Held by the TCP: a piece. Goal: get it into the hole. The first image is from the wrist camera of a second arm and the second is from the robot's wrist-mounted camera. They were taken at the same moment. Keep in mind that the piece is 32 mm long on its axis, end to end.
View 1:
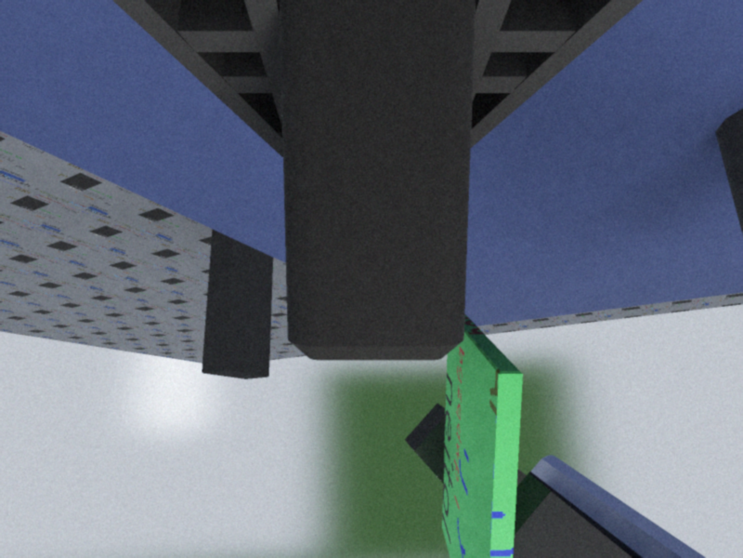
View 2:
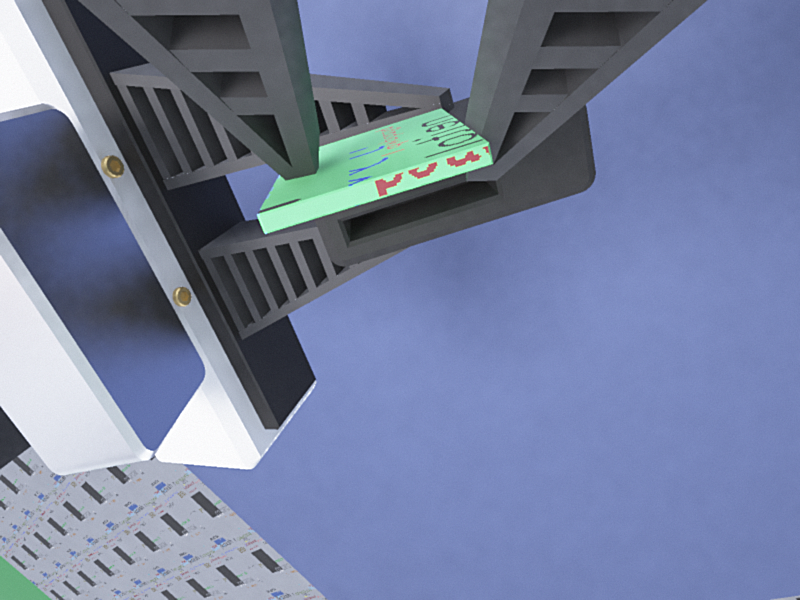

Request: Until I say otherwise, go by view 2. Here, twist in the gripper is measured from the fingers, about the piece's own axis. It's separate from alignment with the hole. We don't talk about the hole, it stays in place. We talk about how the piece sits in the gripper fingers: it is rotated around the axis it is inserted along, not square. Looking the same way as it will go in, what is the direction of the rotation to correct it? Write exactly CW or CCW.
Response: CW
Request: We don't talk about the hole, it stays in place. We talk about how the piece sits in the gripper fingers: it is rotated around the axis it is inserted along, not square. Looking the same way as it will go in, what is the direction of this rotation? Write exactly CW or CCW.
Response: CCW
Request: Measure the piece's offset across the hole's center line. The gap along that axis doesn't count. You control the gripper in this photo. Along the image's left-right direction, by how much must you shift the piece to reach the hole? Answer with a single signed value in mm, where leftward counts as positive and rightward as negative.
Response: -8.6 mm
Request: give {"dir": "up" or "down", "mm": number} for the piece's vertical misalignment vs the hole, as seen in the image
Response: {"dir": "up", "mm": 11.1}
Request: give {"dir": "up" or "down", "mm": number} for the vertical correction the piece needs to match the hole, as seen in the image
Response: {"dir": "down", "mm": 11.1}
